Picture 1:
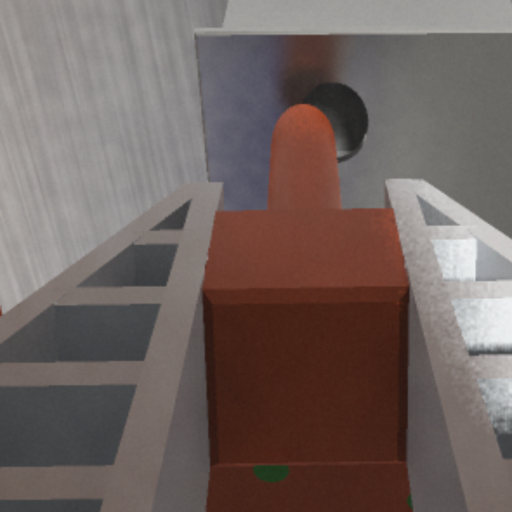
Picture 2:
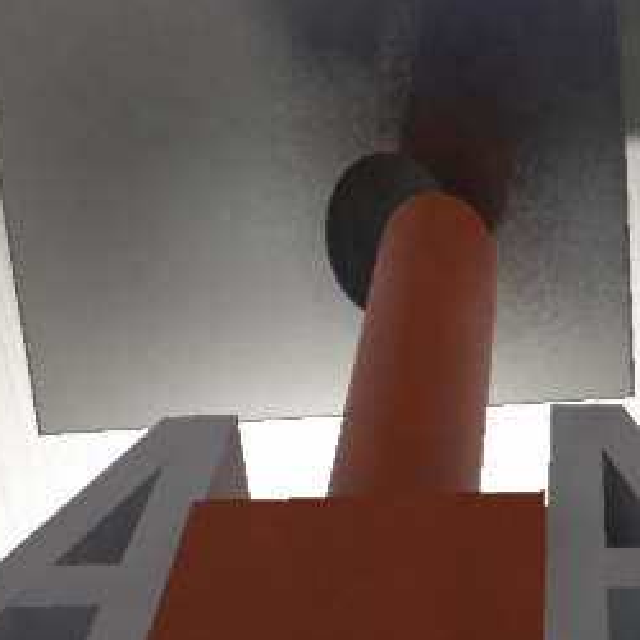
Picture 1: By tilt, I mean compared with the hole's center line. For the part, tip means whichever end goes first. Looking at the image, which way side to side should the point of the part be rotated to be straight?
Right

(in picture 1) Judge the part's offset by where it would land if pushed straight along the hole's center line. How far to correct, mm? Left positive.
-4.3 mm

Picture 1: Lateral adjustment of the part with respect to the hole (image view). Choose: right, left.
Right

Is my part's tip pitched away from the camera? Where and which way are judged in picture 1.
Yes.

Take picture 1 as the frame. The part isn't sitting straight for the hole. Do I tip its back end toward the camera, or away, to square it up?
Away

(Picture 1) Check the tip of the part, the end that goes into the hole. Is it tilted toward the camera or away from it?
Away from it
